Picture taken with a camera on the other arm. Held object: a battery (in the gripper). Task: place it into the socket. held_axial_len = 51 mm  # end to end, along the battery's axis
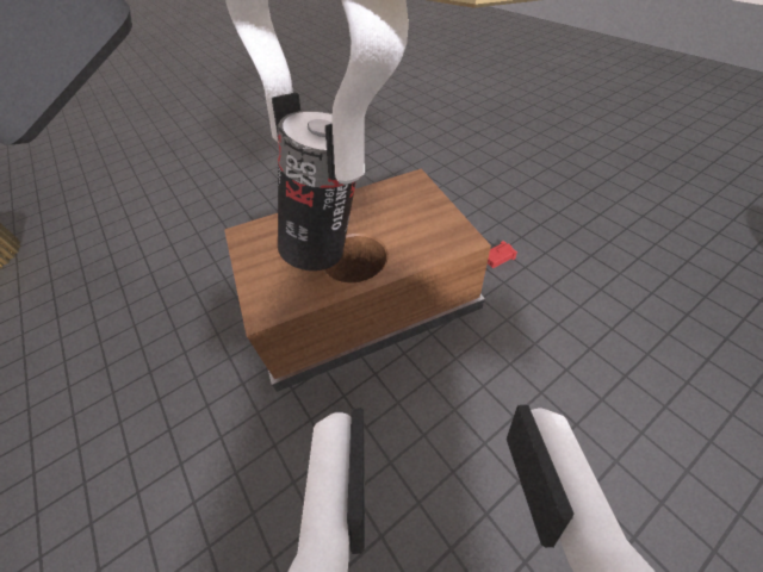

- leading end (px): x=310, y=247
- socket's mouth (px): x=354, y=256
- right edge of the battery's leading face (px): x=342, y=247
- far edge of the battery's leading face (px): x=307, y=226
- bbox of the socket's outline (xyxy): [322, 234, 386, 281]
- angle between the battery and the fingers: 11 degrees
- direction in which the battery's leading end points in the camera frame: [-0.20, 0.67, 0.71]
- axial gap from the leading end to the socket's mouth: 6 mm
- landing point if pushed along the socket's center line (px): x=314, y=258
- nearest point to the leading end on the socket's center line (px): x=352, y=246
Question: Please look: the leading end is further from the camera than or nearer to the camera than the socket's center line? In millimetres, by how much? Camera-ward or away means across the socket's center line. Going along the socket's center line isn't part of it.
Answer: further, 4 mm
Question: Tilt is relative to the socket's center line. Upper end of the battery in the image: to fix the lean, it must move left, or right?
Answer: left
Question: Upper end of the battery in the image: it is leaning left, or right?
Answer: right
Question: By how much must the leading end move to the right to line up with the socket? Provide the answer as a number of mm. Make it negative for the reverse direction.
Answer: 16
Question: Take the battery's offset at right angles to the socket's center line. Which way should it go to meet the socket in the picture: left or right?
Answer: Right
